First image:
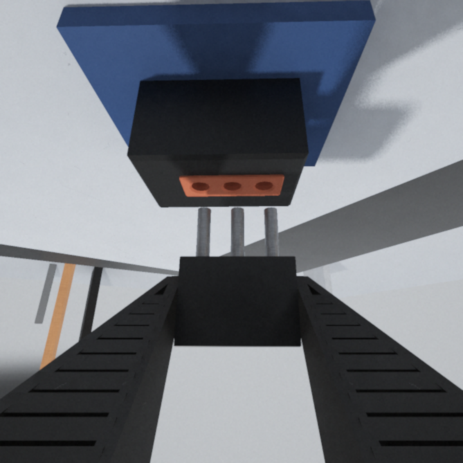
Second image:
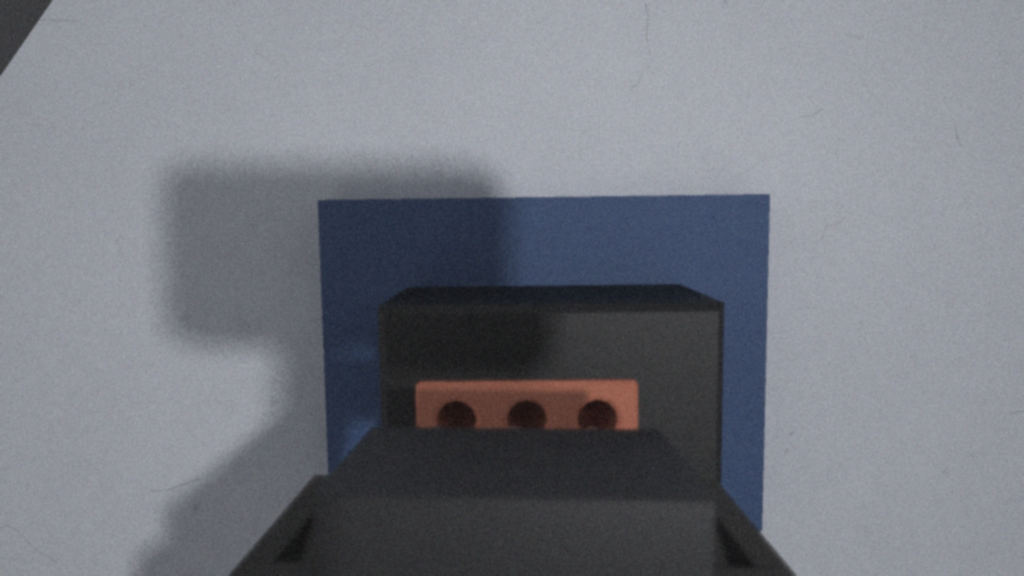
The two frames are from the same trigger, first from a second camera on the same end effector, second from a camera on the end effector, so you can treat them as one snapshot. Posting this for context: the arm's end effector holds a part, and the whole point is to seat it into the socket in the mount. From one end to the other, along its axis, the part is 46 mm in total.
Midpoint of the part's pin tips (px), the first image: [237, 209]
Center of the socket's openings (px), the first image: [232, 187]
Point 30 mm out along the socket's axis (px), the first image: [231, 265]
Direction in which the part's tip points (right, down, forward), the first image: [0.00, -0.95, 0.31]
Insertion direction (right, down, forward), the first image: [0.00, -0.93, 0.37]
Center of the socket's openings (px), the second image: [526, 421]
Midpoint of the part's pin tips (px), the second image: [514, 440]
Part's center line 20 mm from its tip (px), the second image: [514, 480]
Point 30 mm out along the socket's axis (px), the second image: [529, 489]
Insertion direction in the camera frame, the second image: [0.01, -0.10, 1.00]
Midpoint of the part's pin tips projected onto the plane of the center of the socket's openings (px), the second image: [515, 423]
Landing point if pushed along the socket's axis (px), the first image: [237, 187]
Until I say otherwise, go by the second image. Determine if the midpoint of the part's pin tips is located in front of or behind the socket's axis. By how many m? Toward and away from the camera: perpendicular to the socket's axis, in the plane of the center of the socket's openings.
Behind, 0.0004 m
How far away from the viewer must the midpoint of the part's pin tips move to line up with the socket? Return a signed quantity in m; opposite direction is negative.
-0.0004
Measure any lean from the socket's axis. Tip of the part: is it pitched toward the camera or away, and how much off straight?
Away, 4°
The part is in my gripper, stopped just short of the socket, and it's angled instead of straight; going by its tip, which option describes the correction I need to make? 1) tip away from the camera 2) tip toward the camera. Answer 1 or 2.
2
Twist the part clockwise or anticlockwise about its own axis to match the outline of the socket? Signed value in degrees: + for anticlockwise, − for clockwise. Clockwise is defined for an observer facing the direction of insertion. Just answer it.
1
